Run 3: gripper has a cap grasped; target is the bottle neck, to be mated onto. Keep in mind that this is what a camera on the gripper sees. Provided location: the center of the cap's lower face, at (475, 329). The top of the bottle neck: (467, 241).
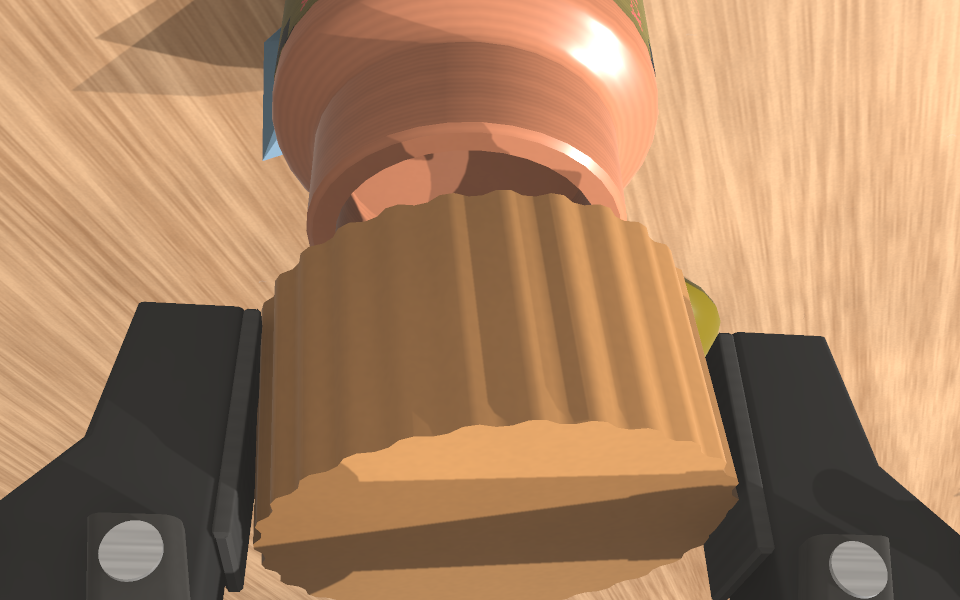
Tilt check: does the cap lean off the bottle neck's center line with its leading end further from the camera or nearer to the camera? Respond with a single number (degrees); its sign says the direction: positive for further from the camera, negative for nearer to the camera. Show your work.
Leading end at (475, 329)
20 mm back along its center line: (496, 516)
If it were straight, that would be at (478, 516)
The difference has a component of 1.0 px further from the camera
At about 4.49 px/mm, that's 1.0 / 4.49 = 0.2 mm
Its rear end leans asin(0.2 / 20) = 1° that way, so its leading end points nearer to the camera
=> -1
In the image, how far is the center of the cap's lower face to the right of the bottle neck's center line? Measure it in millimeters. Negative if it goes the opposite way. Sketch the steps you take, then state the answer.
Leading end at (475, 329), bottle neck at (467, 241)
Gap along the axis ≈ 14.8 mm
Pushed straight on, it lands at (473, 217)
Its miss has a component of 6.5 px to the right
Scale that way ≈ 9.0 px/mm
Offset = 6.5 / 9.0 = 0.7 mm
=> 0.7
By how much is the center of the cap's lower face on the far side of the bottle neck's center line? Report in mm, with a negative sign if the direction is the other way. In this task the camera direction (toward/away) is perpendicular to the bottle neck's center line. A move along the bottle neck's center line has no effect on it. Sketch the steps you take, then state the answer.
Leading end at (475, 329), bottle neck at (467, 241)
Gap along the axis ≈ 14.8 mm
Pushed straight on, it lands at (473, 217)
Its miss has a component of 24.6 px nearer to the camera
Scale that way ≈ 5.72 px/mm
Offset = 24.6 / 5.72 = 4.3 mm
=> -4.3
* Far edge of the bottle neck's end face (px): (468, 326)
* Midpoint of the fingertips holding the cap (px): (486, 356)
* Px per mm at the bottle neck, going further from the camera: 5.5
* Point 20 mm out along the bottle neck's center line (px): (469, 396)
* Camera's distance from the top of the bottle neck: 11.3 cm
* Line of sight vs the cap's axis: 57°
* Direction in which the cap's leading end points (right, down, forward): [-0.10, -0.82, 0.57]
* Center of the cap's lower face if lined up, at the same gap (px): (468, 352)
